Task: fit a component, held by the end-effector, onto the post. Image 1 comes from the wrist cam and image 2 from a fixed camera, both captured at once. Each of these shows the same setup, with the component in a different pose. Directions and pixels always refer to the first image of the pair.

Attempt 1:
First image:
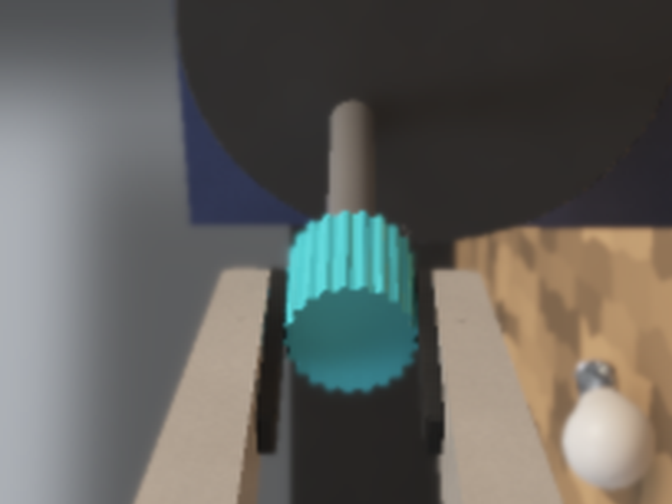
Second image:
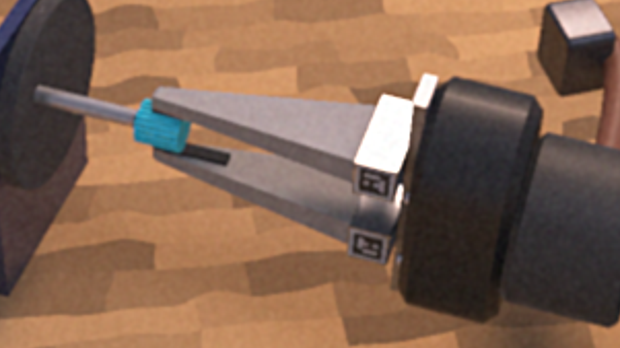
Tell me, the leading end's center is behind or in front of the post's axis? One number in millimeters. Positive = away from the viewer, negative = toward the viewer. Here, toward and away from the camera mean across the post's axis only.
0.0
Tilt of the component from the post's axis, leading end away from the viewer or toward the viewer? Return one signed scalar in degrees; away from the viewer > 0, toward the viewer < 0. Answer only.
0
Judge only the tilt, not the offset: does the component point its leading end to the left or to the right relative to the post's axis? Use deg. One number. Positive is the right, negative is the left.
0
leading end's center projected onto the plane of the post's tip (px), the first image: (351, 254)

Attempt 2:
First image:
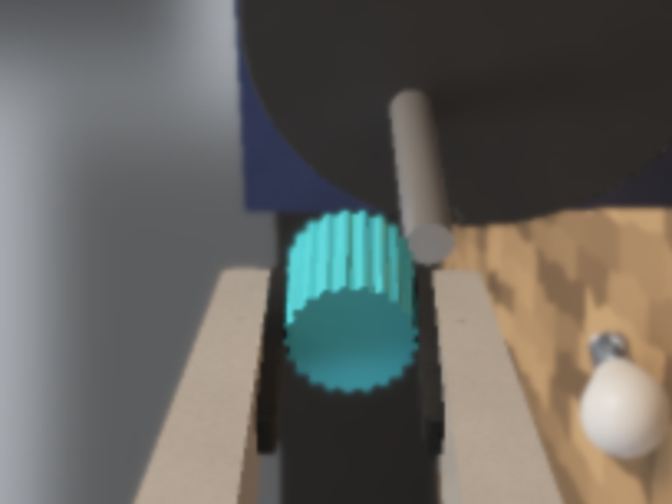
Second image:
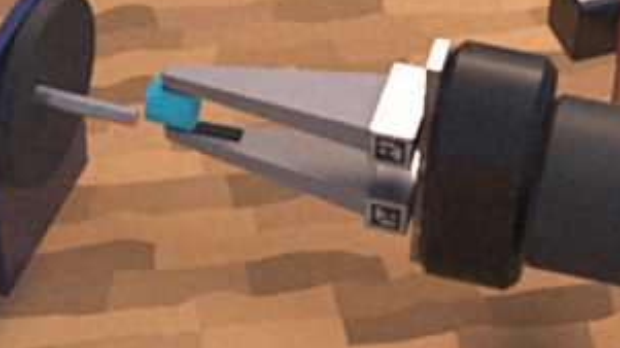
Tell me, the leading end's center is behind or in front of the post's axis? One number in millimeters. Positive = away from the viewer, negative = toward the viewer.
-2.4
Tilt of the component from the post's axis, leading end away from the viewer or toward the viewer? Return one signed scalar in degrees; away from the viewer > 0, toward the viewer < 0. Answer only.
+2
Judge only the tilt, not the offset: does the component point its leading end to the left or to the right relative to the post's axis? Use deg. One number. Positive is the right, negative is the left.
+2
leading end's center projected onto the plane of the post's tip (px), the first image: (350, 238)

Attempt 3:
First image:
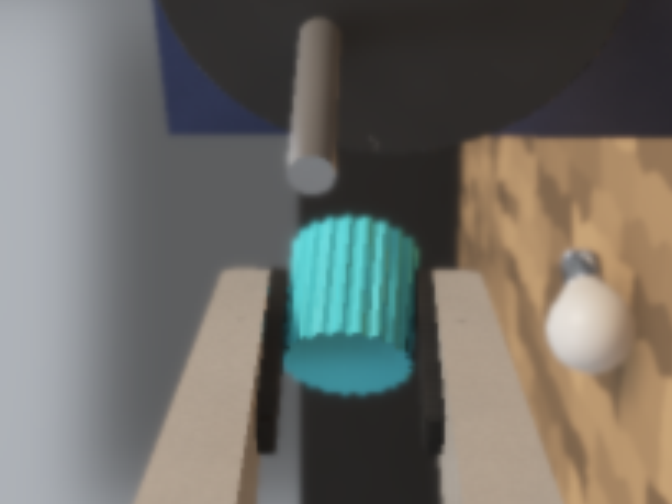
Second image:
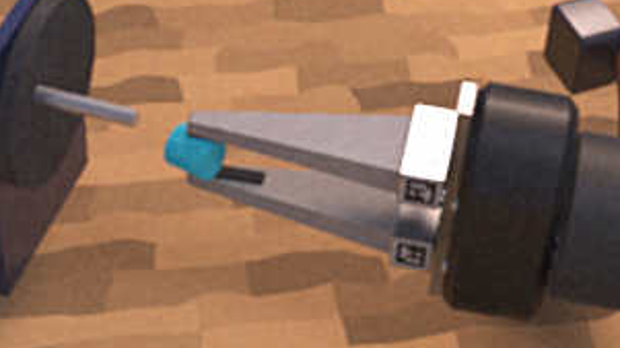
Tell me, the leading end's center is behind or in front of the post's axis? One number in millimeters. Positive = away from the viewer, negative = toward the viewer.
+0.5
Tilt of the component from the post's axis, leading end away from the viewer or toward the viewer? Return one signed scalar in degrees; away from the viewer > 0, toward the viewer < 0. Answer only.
-16
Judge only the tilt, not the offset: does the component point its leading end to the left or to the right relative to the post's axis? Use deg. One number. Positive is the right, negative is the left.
+2
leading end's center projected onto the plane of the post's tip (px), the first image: (356, 180)

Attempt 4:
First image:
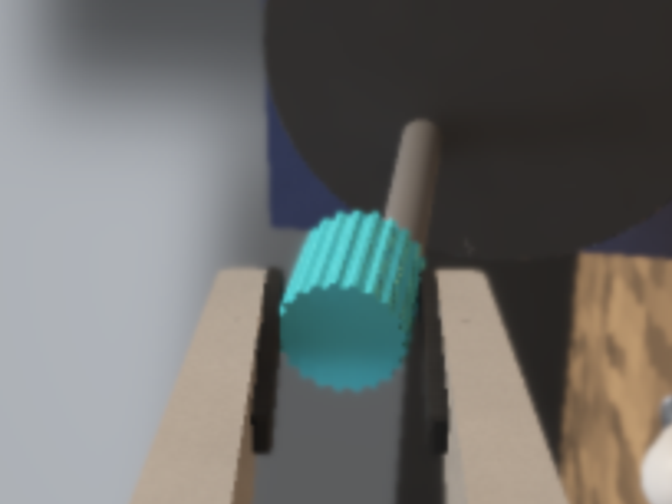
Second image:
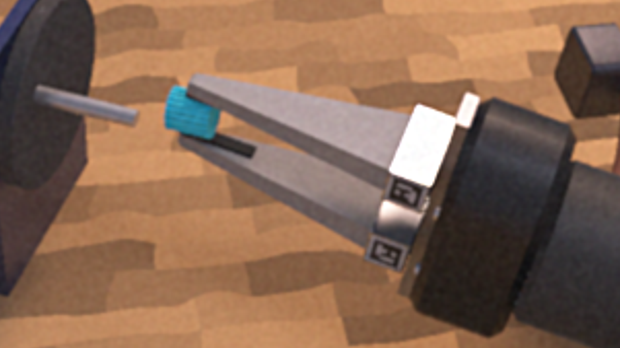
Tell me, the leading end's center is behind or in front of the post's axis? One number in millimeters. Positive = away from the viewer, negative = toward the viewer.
-6.6
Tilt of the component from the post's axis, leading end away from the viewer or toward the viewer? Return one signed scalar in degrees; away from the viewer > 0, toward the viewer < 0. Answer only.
-1
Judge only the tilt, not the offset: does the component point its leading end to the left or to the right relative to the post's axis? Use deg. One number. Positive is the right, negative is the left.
+2
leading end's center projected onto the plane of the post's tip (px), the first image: (374, 220)

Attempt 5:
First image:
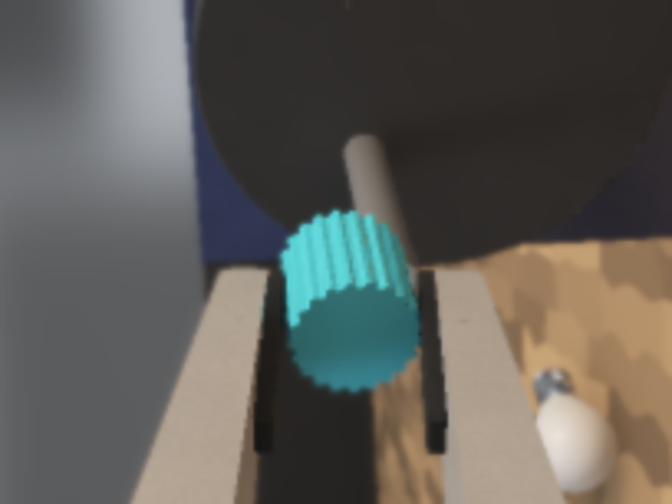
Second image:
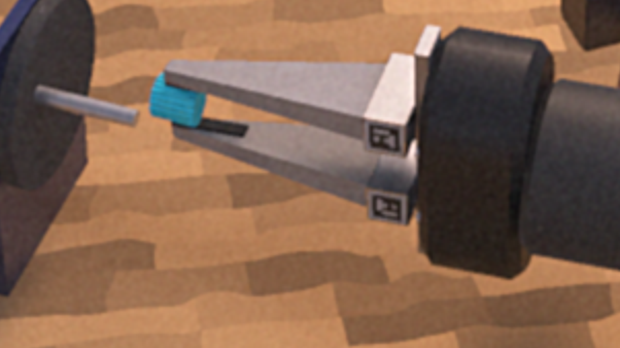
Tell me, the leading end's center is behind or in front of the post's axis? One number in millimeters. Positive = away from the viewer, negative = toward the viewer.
-9.1
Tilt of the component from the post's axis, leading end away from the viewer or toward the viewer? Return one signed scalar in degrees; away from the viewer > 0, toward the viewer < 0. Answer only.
0
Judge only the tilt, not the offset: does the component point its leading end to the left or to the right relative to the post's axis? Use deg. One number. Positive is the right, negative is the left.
0
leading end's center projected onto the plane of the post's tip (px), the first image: (339, 242)
